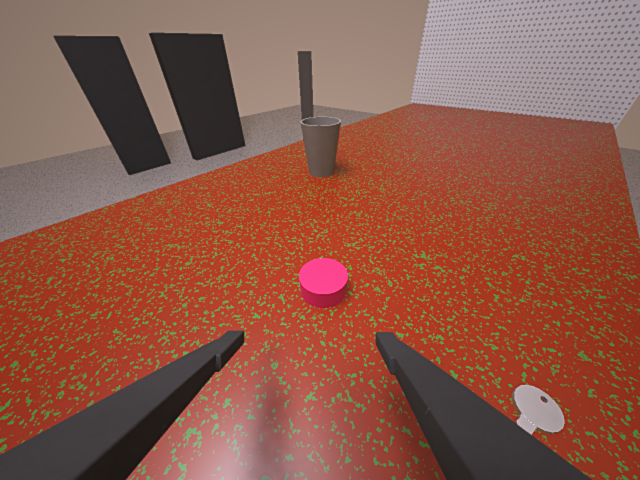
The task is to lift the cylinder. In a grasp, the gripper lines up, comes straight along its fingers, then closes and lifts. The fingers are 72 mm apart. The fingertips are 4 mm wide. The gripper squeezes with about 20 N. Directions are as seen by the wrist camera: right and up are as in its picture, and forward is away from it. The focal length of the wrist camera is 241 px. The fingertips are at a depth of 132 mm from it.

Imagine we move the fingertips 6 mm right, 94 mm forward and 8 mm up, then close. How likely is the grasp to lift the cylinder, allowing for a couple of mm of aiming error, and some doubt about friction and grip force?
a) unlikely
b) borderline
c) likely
b

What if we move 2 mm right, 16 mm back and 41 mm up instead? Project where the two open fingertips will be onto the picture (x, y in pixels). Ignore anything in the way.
(239, 265) and (387, 266)

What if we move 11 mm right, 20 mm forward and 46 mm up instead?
(271, 251) and (385, 251)

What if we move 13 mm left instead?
(221, 337) and (351, 339)

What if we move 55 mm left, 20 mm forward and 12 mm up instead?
(169, 305) and (280, 306)
